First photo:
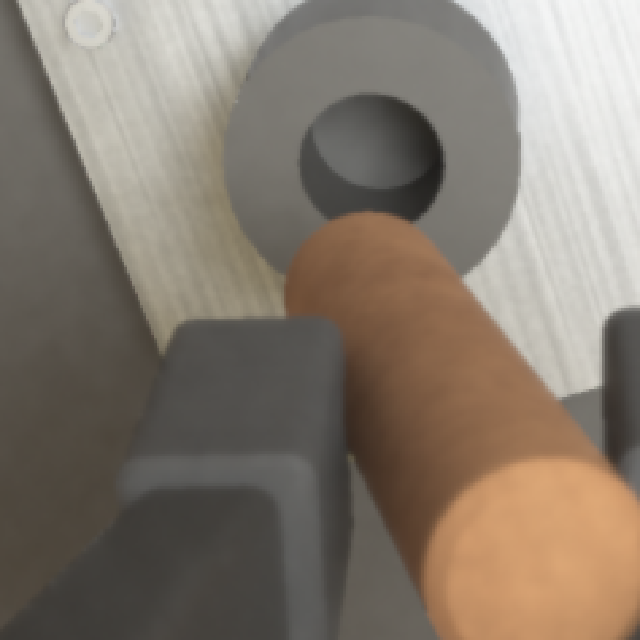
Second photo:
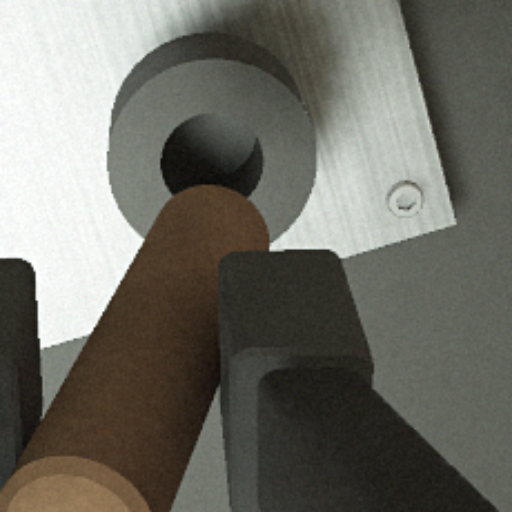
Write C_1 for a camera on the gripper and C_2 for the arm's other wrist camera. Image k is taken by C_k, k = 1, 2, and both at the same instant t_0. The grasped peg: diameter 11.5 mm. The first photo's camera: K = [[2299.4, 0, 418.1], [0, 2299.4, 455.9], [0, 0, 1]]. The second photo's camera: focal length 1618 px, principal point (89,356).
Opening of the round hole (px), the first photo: (371,164)
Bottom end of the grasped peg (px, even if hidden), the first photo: (364,290)
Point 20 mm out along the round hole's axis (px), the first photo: (357,241)
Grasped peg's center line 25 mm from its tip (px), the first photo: (431,398)
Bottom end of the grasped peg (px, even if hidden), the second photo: (213,236)
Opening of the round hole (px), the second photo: (211,163)
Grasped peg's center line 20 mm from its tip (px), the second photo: (171,324)
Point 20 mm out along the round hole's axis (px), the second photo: (218,218)
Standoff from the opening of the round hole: 28 mm
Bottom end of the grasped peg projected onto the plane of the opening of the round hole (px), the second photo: (203,155)
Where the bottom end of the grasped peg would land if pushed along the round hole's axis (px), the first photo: (383,175)
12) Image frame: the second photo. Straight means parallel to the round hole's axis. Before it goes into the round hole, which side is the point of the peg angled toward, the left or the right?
It's angled toward the right.
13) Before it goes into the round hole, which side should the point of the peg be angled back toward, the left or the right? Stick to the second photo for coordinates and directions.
It should be angled back toward the left.
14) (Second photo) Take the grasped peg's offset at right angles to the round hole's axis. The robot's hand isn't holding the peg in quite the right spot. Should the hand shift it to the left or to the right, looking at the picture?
It should shift it to the right.
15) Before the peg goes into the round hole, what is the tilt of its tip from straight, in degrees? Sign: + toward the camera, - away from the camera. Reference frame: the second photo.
+2.3°
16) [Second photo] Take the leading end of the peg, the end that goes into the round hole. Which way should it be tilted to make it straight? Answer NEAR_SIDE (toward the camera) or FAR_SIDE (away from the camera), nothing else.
FAR_SIDE
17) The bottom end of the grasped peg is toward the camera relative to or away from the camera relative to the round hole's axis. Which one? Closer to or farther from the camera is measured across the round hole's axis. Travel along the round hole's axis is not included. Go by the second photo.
Toward
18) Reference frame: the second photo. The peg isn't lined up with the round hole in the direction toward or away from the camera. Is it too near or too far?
Too near
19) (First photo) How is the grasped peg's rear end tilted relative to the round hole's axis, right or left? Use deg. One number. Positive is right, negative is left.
11.5
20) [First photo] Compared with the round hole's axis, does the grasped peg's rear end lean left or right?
Right
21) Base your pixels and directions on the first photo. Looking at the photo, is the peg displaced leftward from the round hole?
No
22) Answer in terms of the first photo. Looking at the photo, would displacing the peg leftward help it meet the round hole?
Yes
